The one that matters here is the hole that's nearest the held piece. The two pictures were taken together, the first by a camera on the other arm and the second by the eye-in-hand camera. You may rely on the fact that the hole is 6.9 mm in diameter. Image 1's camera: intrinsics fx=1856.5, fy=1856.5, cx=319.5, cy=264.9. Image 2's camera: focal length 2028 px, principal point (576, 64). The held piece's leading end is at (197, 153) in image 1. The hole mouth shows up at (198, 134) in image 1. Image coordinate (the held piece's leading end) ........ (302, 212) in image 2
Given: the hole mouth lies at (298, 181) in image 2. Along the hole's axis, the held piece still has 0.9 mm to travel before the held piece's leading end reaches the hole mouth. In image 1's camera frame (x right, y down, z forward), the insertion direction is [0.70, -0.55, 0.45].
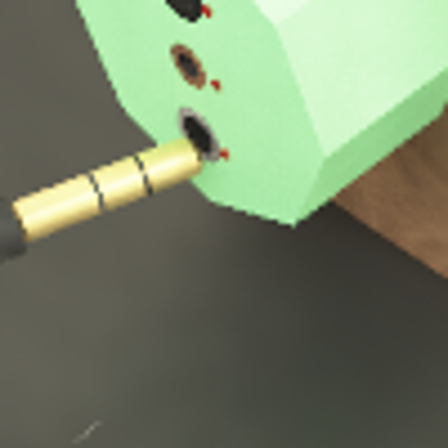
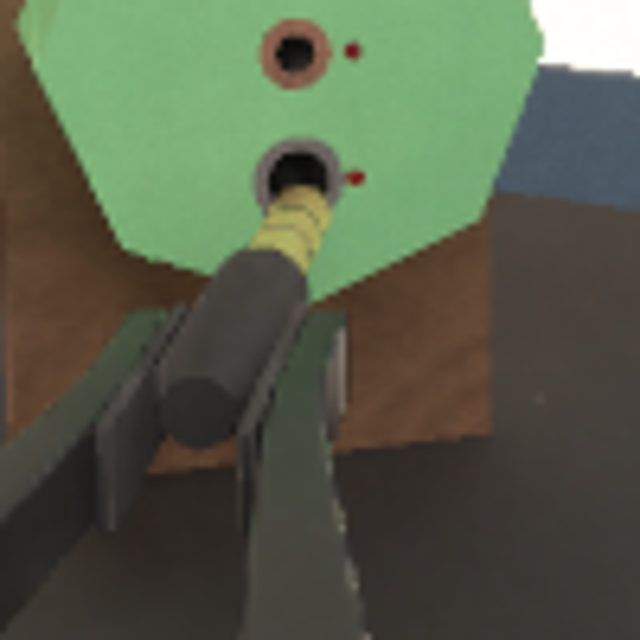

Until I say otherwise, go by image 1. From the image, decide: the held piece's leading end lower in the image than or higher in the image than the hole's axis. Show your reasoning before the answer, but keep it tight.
Tip at (197, 153), hole at (198, 134)
Gap along the axis ≈ 0.9 mm
Pushed straight in, it lands at (201, 150)
Its miss has a component of 14.7 px toward the bottom of the picture
Scale that way ≈ 6.55 px/mm
Offset = 14.7 / 6.55 = 2.2 mm
Answer: lower
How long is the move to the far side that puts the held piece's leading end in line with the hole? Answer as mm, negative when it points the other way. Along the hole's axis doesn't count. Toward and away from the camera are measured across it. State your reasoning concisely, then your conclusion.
Image 1: tip at (197, 153), hole at (198, 134)
Image 2: tip at (302, 212), hole at (298, 181)
Let g be the gap along the axis, d the offset away from image 1's camera, and s the offset downward in image 1
s ≈ 2.2 mm
In image 1 it looks 1.8 mm out along the axis: 0.9 g + 0.44 d = 1.8
In image 2 it looks -1.9 mm across the axis (right is positive): -0.98 d + 0.2 s = -1.9
Solving: g = 0.8 mm, d = 2.4 mm
Answer: -2.4
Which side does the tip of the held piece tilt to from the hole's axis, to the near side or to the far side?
near side
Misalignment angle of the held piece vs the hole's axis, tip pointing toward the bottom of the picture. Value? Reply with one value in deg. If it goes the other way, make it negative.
14
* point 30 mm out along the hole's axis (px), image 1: (46, 241)
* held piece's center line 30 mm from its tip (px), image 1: (14, 224)
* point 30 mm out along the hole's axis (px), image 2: (359, 249)
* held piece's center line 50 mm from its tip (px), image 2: (223, 363)
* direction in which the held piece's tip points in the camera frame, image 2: [0.00, -0.18, 0.98]
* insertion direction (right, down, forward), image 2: [-0.32, -0.16, 0.93]
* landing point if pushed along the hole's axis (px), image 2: (301, 210)
